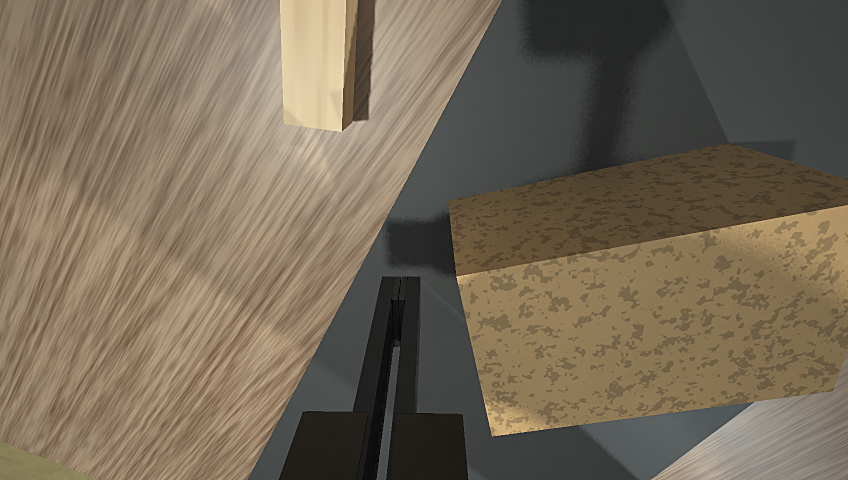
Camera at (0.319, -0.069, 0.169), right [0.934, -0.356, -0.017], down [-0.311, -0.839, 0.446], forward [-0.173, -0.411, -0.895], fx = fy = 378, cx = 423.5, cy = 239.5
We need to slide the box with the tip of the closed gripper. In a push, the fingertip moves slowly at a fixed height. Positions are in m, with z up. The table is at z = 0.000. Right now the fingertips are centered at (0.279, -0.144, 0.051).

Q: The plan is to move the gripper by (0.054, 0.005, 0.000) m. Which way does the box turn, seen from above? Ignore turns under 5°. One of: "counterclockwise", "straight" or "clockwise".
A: clockwise

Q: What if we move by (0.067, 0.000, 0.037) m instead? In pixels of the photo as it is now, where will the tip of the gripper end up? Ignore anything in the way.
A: (628, 310)

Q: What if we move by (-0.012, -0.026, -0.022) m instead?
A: (402, 322)

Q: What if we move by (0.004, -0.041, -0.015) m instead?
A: (446, 346)

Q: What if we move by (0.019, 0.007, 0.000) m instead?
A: (442, 271)

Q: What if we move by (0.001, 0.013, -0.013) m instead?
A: (393, 255)
